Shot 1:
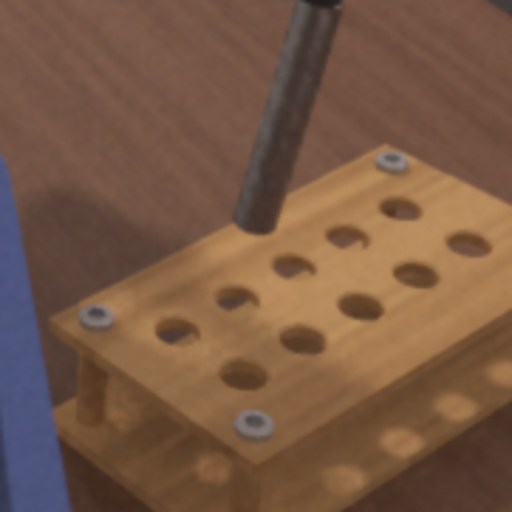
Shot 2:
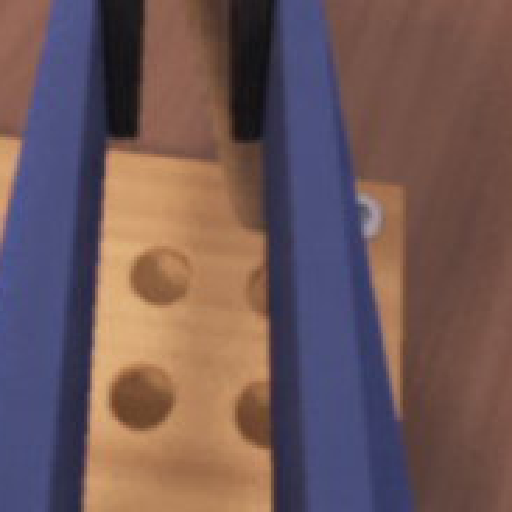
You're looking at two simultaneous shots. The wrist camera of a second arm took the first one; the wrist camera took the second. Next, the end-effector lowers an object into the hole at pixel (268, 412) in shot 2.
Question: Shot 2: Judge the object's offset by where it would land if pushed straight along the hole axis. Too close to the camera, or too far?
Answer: Too far.
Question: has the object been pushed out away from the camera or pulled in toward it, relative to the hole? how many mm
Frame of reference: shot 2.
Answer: pushed out away from the camera, 10.5 mm
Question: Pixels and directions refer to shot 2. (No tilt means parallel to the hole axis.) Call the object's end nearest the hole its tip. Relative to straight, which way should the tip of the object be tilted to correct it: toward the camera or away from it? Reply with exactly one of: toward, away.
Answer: away
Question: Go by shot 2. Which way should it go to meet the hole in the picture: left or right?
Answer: Right
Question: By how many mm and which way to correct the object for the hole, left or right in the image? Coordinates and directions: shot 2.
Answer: 2.2 mm right
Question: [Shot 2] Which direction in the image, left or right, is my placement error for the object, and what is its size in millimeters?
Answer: Left, 2.2 mm
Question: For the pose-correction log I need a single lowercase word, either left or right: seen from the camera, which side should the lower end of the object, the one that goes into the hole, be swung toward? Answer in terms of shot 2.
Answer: left
